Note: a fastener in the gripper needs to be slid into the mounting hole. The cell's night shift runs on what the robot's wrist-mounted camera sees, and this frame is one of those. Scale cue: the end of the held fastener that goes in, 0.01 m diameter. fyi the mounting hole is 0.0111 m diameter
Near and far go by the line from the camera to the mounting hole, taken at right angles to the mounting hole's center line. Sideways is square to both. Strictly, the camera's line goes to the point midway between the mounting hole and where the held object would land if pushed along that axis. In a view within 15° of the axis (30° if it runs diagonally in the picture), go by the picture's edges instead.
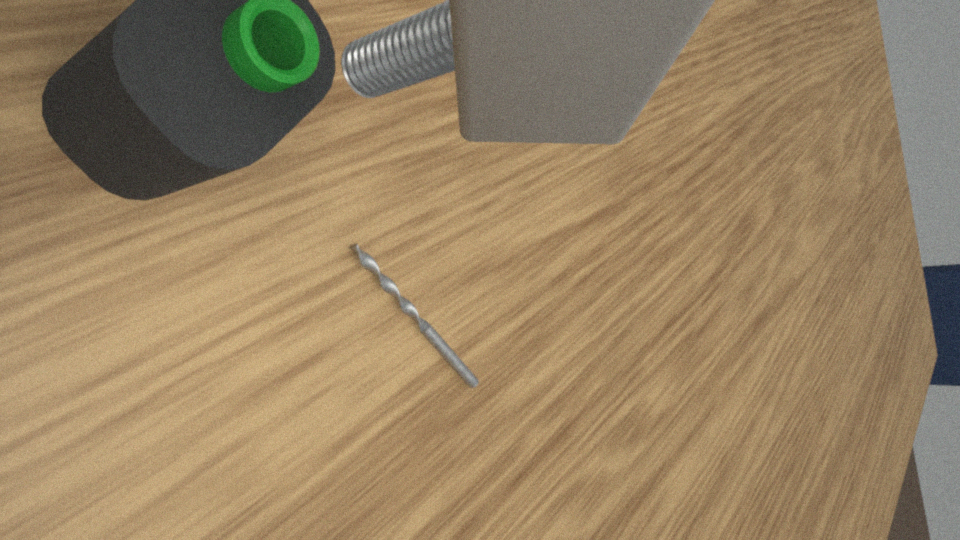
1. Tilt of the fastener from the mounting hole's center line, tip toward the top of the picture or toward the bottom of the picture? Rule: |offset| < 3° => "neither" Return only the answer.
neither
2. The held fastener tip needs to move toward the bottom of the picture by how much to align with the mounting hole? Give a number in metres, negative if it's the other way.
-0.011
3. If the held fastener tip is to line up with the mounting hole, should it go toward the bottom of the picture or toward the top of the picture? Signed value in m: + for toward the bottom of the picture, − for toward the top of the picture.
-0.011
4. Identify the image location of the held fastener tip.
[362, 70]
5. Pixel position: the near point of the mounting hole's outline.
[260, 48]
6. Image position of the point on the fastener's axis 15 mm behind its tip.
[425, 46]
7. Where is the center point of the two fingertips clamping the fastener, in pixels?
[541, 15]
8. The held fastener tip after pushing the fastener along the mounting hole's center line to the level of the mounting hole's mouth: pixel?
[304, 96]
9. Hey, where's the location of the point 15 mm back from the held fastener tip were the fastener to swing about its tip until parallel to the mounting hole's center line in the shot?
[422, 43]
